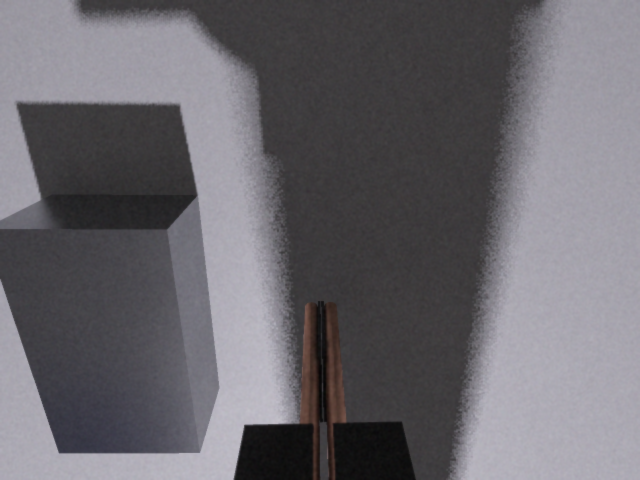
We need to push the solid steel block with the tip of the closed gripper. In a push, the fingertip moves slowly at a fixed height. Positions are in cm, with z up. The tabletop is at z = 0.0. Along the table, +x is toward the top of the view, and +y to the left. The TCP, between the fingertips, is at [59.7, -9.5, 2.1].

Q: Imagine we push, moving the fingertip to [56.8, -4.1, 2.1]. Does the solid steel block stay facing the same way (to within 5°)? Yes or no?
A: No

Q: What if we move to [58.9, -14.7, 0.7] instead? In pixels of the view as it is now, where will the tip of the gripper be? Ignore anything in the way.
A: [464, 325]

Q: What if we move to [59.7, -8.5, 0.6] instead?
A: [291, 305]

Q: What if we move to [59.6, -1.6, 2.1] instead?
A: [71, 332]
